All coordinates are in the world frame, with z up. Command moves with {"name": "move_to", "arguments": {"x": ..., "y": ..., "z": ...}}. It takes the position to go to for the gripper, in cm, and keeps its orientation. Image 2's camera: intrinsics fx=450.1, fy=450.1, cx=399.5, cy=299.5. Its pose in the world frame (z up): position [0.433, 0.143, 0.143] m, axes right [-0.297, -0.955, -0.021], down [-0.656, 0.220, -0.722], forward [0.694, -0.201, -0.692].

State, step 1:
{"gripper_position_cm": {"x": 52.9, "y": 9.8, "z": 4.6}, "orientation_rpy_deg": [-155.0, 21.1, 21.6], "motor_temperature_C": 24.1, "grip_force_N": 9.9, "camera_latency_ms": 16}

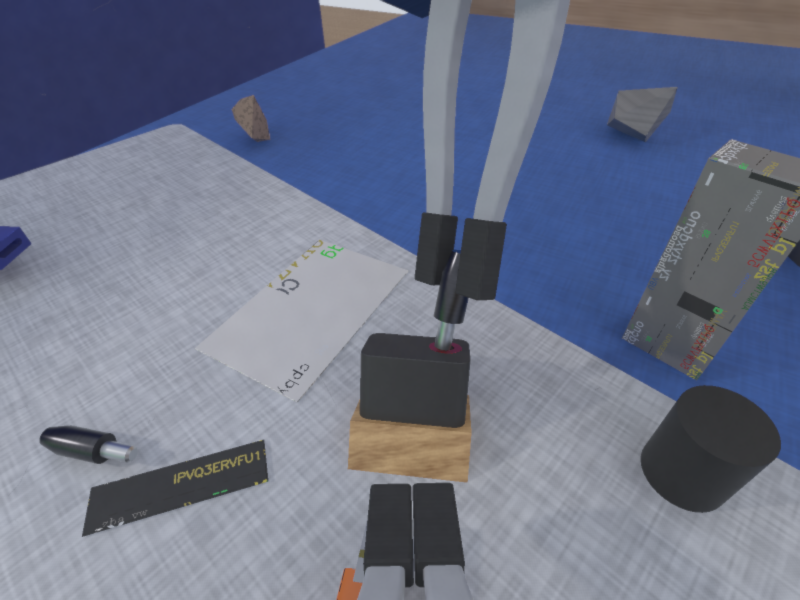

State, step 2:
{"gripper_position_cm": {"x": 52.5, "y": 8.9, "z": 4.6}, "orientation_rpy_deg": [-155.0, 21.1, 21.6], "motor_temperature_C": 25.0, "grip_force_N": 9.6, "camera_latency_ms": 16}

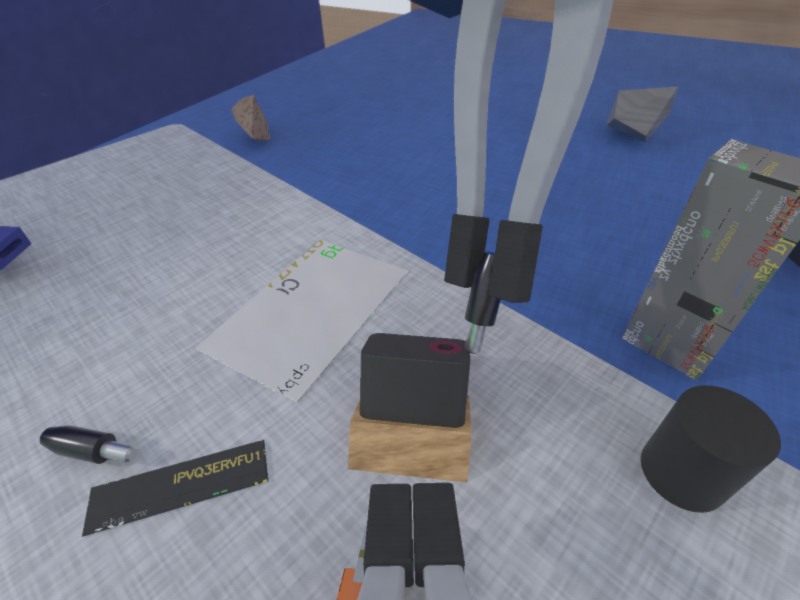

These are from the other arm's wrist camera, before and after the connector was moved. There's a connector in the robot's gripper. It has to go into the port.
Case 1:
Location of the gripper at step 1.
{"x": 52.9, "y": 9.8, "z": 4.6}

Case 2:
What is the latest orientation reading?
[-155.0, 21.1, 21.6]
